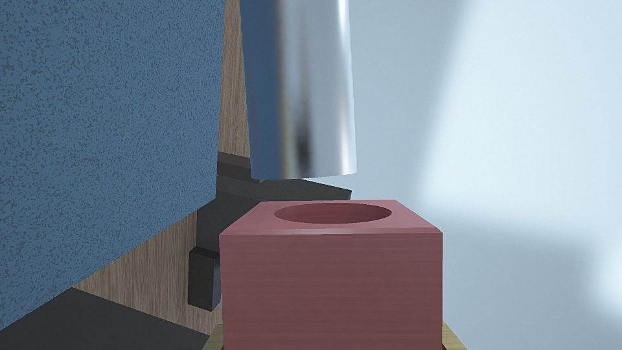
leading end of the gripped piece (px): (304, 174)
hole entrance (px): (332, 211)
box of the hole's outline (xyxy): [273, 202, 391, 223]
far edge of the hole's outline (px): (329, 202)
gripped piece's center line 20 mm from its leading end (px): (299, 86)
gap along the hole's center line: 7.4 mm
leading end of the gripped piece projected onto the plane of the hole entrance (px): (305, 206)
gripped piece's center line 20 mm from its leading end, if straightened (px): (302, 85)

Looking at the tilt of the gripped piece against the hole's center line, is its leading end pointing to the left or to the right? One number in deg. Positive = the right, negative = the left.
2

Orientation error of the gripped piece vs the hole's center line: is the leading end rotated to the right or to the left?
right

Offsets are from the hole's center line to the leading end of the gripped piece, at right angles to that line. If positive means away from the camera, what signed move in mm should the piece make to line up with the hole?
-7.3 mm

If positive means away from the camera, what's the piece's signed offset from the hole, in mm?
+7.3 mm
